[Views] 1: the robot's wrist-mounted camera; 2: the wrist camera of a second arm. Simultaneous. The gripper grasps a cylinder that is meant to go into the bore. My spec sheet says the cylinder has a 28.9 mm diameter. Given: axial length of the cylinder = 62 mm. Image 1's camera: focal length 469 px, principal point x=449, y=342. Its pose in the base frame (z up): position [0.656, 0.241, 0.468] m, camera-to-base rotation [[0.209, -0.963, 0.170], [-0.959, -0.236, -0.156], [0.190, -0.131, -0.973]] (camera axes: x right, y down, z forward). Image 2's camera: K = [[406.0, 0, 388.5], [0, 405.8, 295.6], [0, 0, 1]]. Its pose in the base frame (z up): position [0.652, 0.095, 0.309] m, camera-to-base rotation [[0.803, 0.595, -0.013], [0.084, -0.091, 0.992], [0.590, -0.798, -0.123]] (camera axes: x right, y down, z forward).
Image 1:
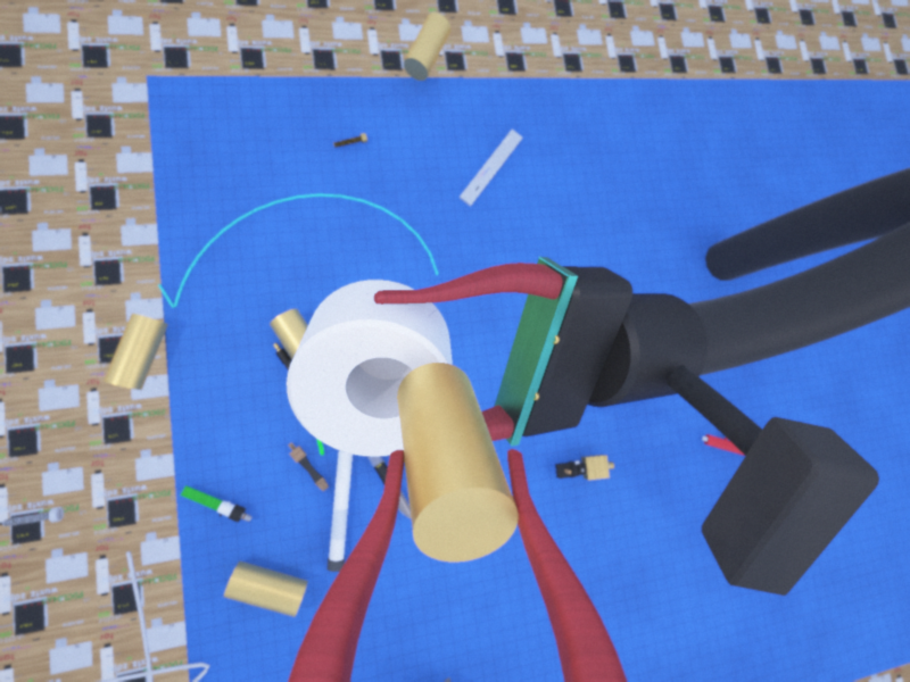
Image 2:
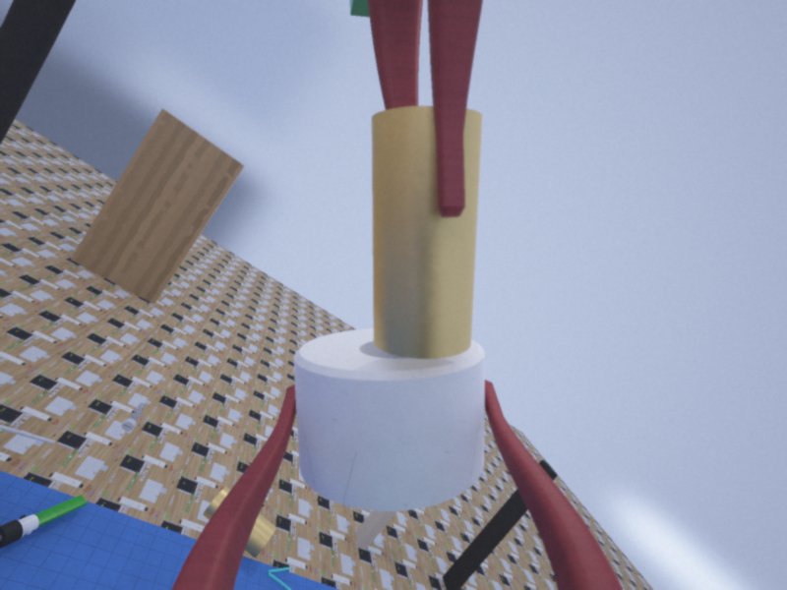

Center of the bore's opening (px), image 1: x=383, y=389
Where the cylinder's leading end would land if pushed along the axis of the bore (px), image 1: x=434, y=384
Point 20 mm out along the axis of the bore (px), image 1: x=379, y=421
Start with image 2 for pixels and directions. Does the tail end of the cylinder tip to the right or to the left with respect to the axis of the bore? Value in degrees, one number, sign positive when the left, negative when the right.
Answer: -2
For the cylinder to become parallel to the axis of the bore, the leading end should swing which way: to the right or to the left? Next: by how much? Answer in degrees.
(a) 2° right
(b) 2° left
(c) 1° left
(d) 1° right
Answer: a
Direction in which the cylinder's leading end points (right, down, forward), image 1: [-0.16, -0.48, 0.86]
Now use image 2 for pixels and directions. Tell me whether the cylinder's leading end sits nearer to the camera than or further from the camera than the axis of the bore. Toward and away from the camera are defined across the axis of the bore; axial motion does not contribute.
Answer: Nearer
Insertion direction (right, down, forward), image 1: [-0.05, -0.49, 0.87]
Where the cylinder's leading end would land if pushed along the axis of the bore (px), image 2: x=422, y=362
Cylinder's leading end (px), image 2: x=421, y=340
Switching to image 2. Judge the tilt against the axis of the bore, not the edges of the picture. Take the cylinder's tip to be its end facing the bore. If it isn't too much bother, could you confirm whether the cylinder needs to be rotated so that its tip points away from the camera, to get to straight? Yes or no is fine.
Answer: No
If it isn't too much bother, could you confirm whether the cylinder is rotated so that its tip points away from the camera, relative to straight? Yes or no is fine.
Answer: Yes
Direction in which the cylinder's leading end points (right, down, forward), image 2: [0.00, 0.97, 0.23]
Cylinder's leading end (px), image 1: x=435, y=394
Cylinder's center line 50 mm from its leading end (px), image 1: x=458, y=493
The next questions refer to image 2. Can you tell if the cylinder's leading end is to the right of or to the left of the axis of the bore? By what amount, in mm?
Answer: Right, 6.5 mm
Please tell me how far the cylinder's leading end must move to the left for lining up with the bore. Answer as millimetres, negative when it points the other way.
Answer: 6.5
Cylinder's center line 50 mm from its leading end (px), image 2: x=425, y=164
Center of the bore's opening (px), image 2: x=401, y=347
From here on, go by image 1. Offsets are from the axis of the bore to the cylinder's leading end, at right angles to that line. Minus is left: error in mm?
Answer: 20.1 mm
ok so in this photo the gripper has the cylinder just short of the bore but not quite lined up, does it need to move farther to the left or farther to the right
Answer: farther to the left
